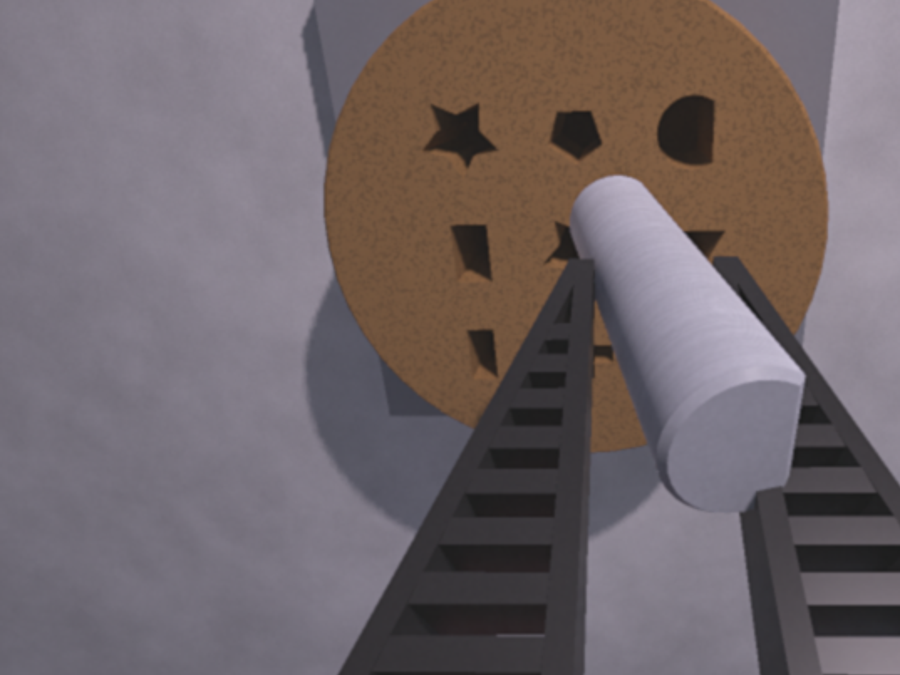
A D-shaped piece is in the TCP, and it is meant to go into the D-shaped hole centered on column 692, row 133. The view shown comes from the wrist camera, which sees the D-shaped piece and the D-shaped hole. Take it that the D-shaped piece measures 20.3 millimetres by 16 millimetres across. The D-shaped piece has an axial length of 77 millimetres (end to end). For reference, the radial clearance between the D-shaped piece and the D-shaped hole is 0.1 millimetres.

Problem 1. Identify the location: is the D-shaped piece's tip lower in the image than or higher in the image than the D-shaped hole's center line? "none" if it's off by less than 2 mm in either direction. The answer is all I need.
Lower

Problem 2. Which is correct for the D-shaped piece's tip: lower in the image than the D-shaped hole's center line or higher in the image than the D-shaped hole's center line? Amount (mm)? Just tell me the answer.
Lower, 14.8 mm

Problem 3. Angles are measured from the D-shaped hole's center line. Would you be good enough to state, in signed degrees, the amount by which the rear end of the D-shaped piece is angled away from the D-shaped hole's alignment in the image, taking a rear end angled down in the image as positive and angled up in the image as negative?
+5.5°

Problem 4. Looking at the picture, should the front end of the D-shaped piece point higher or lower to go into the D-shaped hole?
lower

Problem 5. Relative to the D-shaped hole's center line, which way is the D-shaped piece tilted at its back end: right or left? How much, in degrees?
Right, 11.9°
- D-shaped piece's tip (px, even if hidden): (614, 219)
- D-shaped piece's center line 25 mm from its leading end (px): (639, 263)
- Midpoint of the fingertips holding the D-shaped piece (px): (652, 270)
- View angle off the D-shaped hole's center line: 8.5°

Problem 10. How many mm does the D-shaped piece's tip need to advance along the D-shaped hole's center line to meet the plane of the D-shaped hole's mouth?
Hard to tell from nearly end-on: about 35 to 54 mm. A side view would settle it.
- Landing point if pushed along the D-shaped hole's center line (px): (616, 184)
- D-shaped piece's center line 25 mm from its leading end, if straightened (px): (612, 251)
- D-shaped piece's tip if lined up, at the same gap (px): (715, 152)
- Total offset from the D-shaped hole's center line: 26.2 mm
